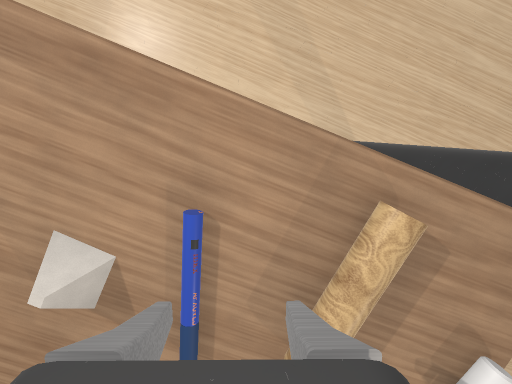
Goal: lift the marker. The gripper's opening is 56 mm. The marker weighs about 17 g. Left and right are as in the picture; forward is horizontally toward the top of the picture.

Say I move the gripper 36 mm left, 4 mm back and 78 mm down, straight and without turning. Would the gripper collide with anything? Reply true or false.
false
